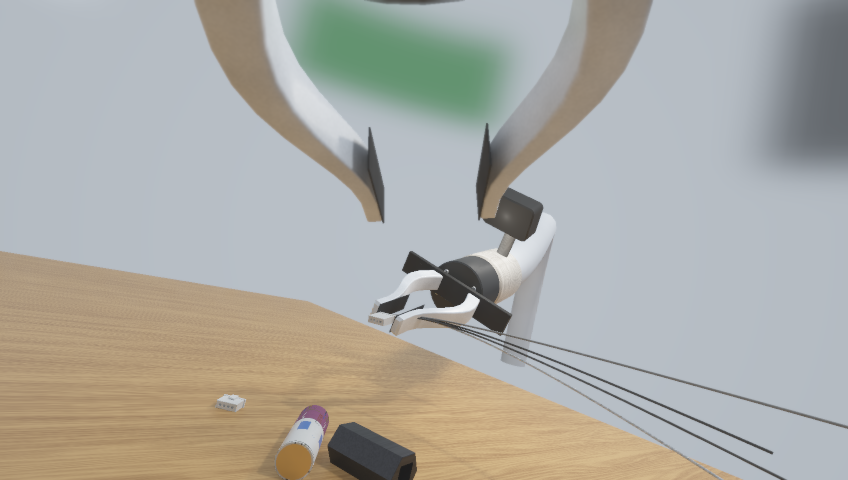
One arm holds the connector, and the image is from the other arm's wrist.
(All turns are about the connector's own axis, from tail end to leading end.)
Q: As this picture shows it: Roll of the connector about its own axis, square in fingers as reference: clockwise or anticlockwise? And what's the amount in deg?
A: anticlockwise, 22.0°

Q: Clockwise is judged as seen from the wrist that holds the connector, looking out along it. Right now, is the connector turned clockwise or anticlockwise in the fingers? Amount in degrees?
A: clockwise, 22.0°
